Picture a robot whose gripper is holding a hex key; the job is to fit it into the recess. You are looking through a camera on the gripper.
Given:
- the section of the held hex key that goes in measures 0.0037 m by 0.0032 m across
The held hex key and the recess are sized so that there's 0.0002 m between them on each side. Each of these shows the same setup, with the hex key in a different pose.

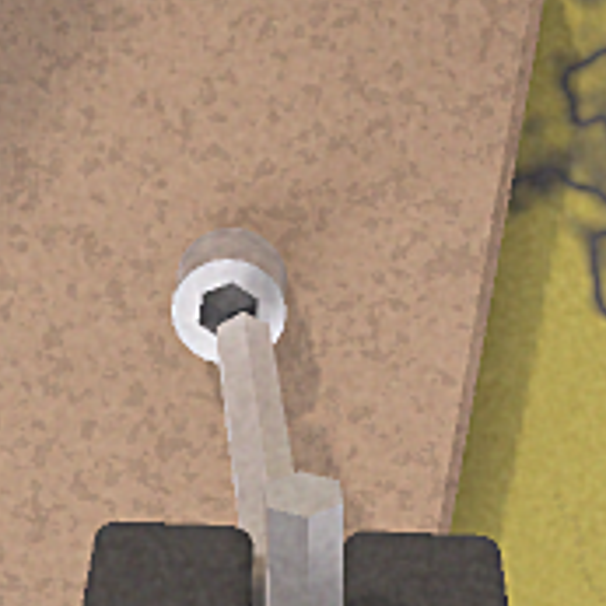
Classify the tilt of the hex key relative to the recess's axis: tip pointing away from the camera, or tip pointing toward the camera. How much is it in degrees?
3° toward

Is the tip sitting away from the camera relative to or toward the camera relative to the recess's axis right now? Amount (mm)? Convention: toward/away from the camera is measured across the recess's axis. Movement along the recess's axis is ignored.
0 mm

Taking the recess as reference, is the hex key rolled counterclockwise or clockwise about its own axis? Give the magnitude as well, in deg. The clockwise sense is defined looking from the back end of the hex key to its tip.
8° counterclockwise
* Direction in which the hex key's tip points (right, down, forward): [-0.09, -0.43, 0.90]
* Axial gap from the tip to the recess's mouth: 3 mm

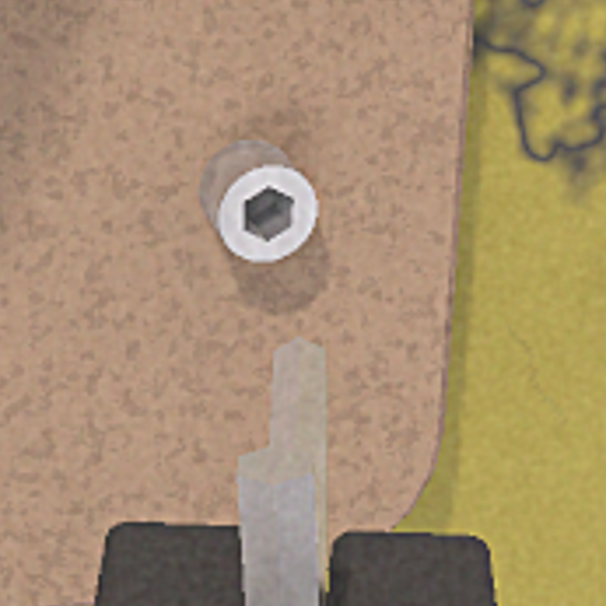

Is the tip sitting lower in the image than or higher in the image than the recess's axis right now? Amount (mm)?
2 mm lower

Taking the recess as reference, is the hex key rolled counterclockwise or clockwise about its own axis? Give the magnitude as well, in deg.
5° counterclockwise
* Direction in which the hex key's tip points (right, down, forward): [0.01, -0.38, 0.93]
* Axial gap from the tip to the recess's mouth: 20 mm
